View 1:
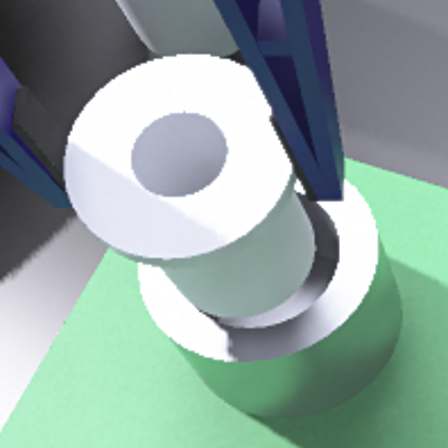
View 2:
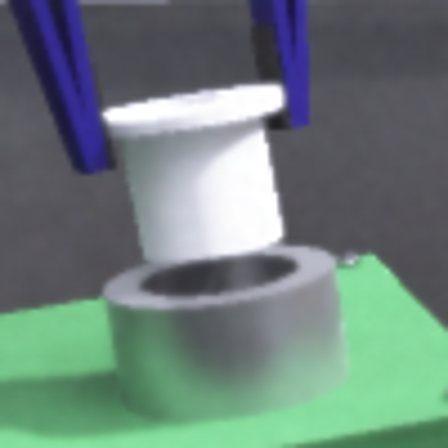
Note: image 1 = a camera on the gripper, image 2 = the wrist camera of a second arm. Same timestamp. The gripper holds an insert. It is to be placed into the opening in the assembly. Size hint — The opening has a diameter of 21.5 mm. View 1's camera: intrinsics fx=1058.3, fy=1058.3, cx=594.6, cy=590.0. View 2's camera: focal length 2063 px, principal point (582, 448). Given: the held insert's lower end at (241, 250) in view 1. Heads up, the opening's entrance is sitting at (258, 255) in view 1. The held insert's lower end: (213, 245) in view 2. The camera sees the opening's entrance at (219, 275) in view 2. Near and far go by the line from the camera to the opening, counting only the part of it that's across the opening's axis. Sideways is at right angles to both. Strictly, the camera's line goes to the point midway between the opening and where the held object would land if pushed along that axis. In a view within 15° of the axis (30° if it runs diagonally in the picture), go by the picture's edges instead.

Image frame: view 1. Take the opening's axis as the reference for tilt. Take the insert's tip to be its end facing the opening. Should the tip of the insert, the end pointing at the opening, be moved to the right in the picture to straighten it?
No
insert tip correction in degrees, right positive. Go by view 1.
-2
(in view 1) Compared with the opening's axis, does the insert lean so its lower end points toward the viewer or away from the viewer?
Away
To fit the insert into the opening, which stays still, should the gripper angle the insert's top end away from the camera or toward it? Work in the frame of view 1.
Angle the top end 4 degrees away from the camera.
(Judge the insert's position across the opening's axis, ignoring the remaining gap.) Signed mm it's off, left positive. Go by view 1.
2 mm
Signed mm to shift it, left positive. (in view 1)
-2 mm
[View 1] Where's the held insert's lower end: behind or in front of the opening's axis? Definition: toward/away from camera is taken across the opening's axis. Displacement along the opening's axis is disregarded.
In front
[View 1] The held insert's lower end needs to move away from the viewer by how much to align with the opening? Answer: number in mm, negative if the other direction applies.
1
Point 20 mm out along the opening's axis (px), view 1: (198, 147)
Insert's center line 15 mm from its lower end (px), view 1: (194, 178)
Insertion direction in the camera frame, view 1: [0.03, 0.30, 0.95]
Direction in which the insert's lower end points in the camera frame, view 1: [0.03, 0.23, 0.97]
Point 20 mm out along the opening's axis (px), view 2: (196, 128)
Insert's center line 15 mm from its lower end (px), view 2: (192, 135)
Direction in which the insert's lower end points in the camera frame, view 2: [0.14, 0.95, 0.28]
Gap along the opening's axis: 4 mm
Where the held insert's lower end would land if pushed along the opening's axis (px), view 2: (217, 271)
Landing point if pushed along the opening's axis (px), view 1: (251, 268)
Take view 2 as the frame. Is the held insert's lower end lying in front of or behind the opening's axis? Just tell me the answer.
Behind
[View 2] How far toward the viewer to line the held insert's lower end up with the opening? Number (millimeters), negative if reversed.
2
